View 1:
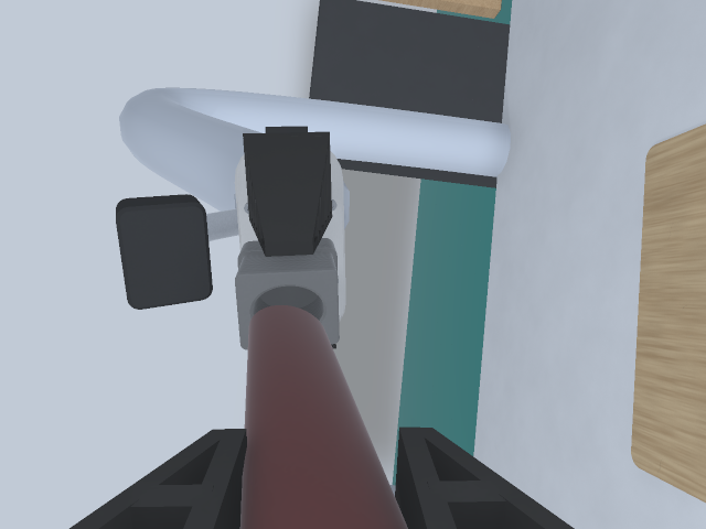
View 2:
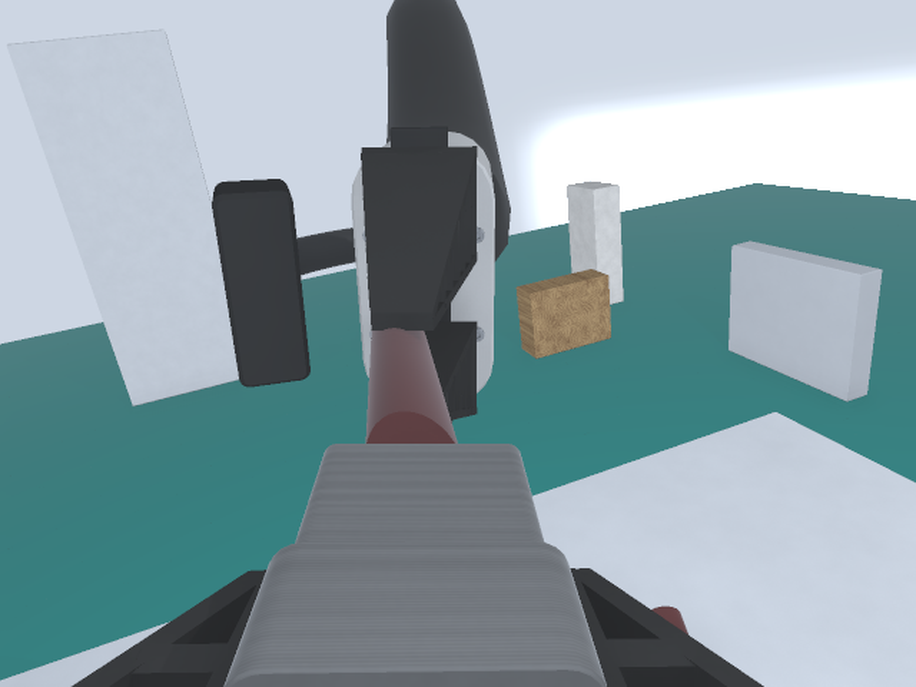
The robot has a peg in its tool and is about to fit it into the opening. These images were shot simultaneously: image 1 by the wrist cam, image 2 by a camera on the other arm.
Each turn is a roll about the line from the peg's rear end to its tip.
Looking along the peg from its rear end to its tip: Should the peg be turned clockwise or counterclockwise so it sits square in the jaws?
Counterclockwise

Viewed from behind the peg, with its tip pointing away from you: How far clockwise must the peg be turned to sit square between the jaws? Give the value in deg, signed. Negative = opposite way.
-21.8

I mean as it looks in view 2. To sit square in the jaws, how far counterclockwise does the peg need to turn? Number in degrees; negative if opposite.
-21.8
